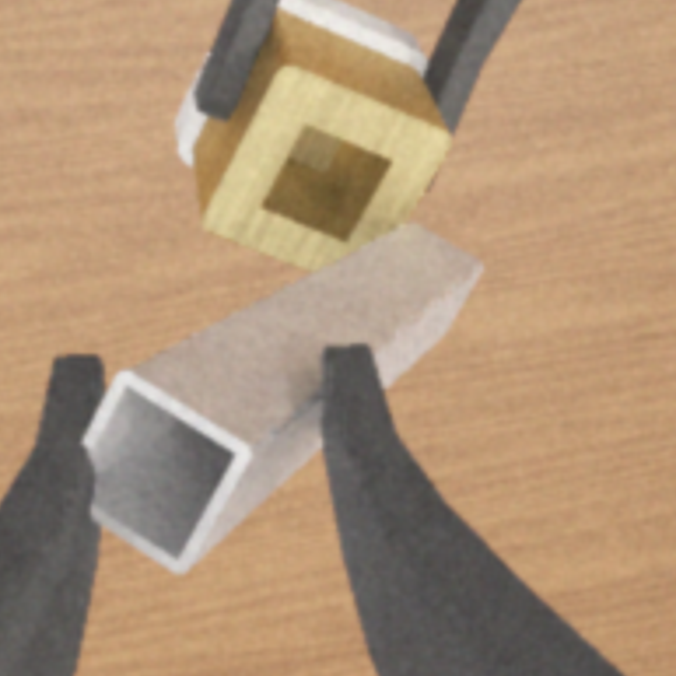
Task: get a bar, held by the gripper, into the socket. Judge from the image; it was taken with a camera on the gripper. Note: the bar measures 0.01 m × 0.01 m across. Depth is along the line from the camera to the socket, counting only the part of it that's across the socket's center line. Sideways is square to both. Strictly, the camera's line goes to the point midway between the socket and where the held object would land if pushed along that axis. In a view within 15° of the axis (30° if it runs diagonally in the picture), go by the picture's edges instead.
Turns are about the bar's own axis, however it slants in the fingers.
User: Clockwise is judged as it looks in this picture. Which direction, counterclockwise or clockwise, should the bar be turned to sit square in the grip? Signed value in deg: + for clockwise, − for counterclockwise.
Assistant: -30
